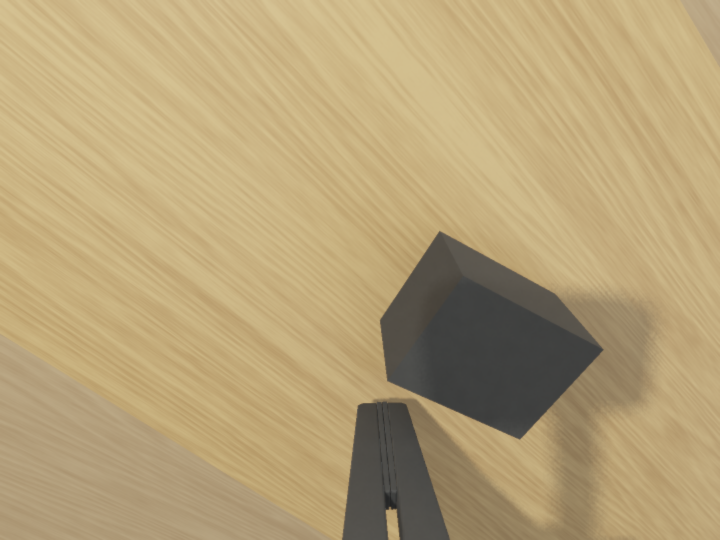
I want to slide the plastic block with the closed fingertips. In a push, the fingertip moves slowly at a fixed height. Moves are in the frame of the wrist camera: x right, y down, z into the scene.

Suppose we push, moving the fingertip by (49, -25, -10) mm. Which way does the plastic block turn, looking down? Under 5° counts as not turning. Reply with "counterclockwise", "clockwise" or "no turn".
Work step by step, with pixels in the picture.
The push goes from (381, 409) to (536, 341).
In the picture, it goes mostly right.
The center of mass is at (479, 333). Projected to the push's height, it's at (476, 326).
The push's line passes below the center of mass.
Pushing right, below the center of mass, turns it counterclockwise.
Answer: counterclockwise
